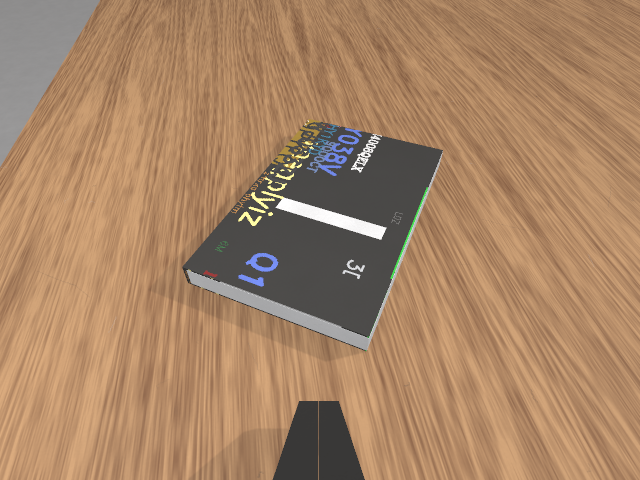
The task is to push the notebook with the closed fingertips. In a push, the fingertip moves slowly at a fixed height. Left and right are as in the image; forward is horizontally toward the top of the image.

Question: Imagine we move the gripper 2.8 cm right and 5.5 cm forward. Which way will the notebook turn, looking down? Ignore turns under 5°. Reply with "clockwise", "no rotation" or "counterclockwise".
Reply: counterclockwise

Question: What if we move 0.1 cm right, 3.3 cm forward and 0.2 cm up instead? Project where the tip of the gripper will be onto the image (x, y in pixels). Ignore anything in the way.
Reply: (321, 331)

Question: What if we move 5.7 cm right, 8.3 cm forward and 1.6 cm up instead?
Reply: (445, 217)

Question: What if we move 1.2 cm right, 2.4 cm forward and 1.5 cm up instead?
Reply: (352, 333)

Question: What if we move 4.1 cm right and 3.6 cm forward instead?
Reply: (420, 327)

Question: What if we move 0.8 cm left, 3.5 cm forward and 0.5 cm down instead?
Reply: (299, 334)
